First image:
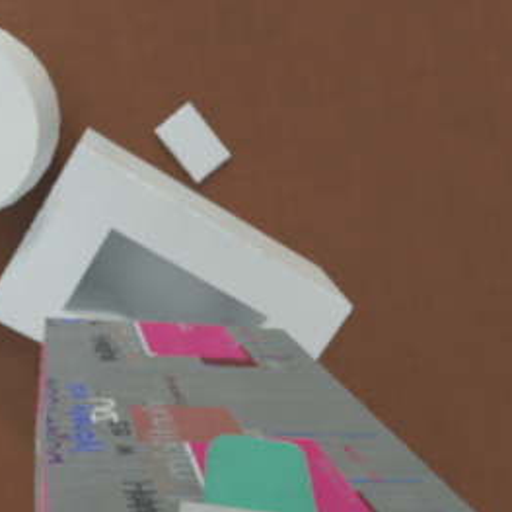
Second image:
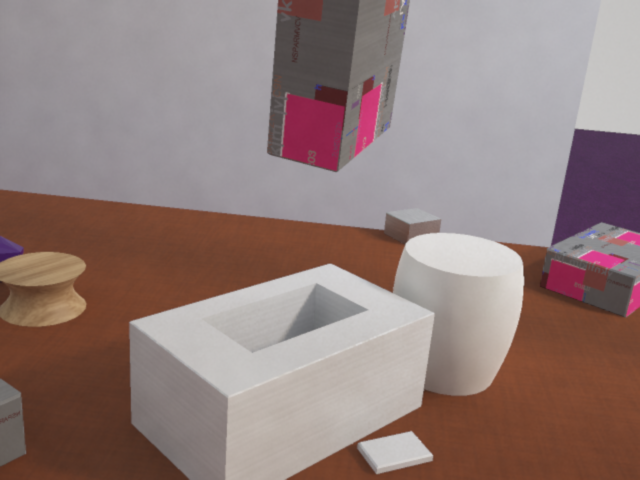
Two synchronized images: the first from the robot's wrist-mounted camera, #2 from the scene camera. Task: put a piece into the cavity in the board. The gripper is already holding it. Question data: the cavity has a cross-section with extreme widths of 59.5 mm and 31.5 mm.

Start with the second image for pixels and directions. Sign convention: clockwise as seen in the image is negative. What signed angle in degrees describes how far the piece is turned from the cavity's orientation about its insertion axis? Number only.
24
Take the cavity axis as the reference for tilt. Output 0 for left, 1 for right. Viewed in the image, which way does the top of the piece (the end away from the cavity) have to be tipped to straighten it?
0
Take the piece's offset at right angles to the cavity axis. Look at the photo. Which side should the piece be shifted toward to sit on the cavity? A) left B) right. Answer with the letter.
A
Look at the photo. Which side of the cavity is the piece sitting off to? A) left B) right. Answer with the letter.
B
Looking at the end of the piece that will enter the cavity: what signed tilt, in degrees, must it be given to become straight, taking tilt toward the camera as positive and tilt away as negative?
8°
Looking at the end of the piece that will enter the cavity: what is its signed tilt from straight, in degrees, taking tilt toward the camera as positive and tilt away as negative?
-8°
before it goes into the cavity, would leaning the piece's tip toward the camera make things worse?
no
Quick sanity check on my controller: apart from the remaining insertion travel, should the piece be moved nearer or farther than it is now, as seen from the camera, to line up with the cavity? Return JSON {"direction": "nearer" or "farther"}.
{"direction": "nearer"}
